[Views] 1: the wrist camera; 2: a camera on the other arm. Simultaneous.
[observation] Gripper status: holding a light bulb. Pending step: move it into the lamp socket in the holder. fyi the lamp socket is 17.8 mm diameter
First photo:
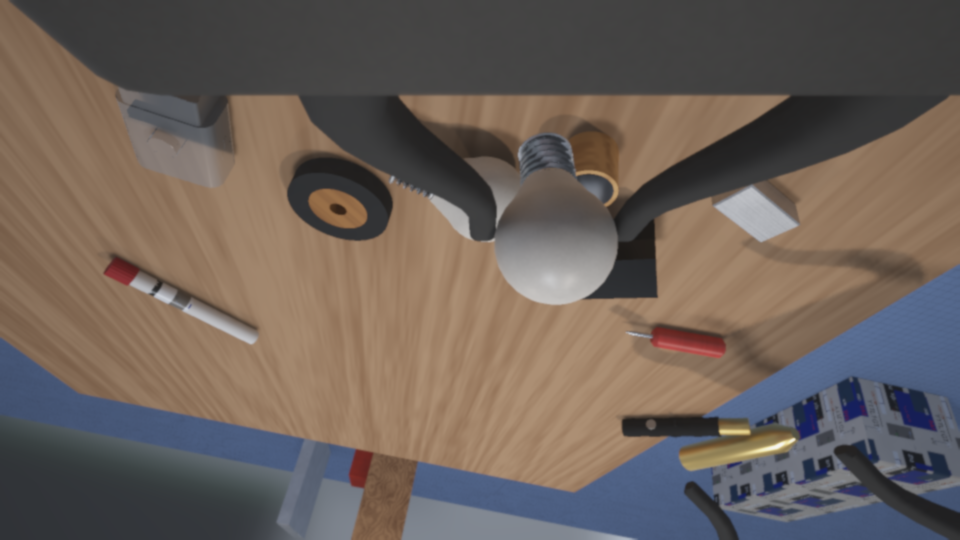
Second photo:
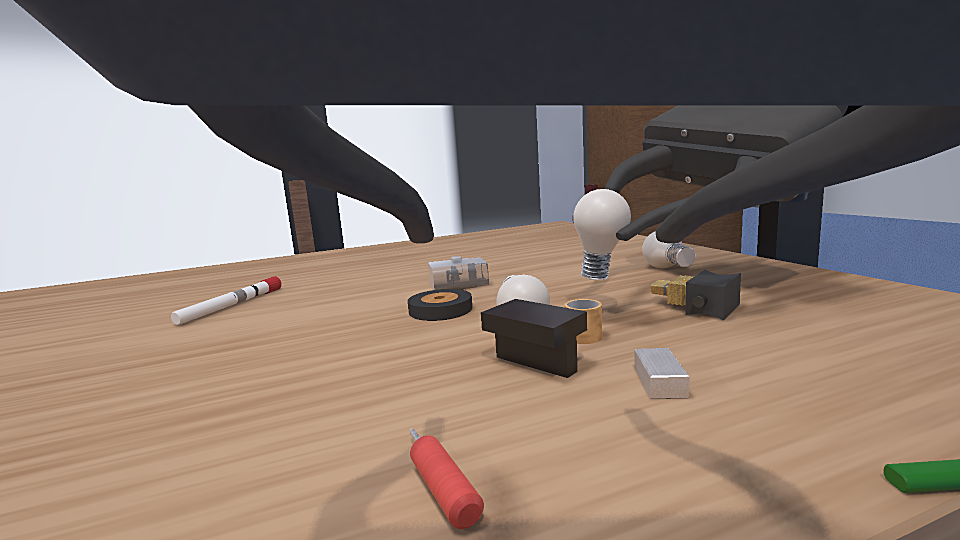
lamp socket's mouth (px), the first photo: (588, 191)
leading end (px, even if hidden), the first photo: (545, 151)
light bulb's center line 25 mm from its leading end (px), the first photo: (551, 210)
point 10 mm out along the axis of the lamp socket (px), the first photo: (587, 212)
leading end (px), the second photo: (594, 276)
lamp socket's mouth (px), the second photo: (582, 304)
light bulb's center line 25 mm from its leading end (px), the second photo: (599, 237)
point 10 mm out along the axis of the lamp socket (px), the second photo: (582, 287)
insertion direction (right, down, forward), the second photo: [0.07, 0.97, 0.22]
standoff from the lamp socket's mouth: 9.0 mm
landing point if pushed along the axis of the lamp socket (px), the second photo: (594, 290)
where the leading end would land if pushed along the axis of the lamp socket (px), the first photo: (547, 132)
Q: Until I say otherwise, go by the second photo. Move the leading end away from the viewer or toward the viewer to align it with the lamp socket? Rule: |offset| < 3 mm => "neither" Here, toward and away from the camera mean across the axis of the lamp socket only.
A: toward
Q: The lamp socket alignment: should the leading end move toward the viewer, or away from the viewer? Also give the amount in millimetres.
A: toward, 29.6 mm
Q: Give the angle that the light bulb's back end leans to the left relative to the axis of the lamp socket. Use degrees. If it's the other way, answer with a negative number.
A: -8
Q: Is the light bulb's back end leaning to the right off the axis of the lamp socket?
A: yes
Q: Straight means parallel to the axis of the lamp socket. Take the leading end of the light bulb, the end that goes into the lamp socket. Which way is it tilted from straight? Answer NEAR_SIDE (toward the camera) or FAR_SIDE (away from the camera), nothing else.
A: FAR_SIDE
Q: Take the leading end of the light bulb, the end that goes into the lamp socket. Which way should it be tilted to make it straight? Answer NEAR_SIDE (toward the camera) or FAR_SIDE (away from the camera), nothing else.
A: NEAR_SIDE
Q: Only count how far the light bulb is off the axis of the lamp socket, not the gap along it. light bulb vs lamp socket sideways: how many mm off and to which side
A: 7.0 mm, right
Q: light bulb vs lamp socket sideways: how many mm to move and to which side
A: 7.0 mm, left
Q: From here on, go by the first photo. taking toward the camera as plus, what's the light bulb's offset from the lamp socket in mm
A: +26.2 mm
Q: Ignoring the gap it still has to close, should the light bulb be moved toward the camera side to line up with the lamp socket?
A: No
